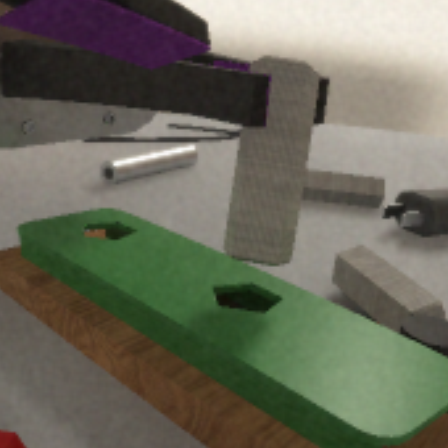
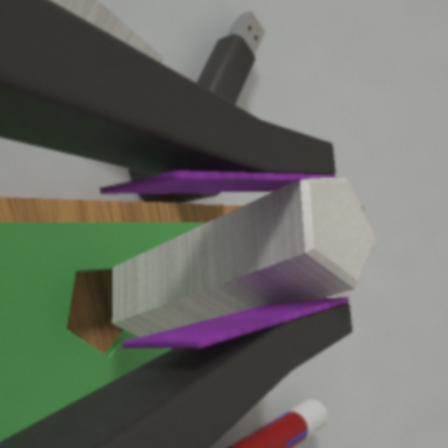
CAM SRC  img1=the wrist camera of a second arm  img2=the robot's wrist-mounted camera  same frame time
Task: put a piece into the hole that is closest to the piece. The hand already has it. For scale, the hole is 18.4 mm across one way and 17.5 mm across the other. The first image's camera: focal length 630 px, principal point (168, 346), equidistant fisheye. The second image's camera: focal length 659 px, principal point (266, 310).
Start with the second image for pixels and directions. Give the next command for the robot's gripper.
Swing the piece's tail end 10.8° down in the image and 6.6° away from the camera, pivoting on its leading end. Turn it 2.9° clockwise, as seen from its tail end. Shift the piece 0.9 mm down in the image and 1.2 mm toward the camera. Then guide it straight in.
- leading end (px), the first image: (255, 259)
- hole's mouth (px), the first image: (245, 296)
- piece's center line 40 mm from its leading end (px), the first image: (280, 100)
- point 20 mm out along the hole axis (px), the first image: (253, 221)
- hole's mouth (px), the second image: (104, 308)
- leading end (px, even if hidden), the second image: (143, 302)
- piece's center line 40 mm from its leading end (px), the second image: (294, 244)
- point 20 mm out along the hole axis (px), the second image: (175, 305)
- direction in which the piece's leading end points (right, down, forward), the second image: [-0.70, 0.21, 0.68]
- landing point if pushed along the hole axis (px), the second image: (108, 304)
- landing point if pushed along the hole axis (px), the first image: (251, 297)
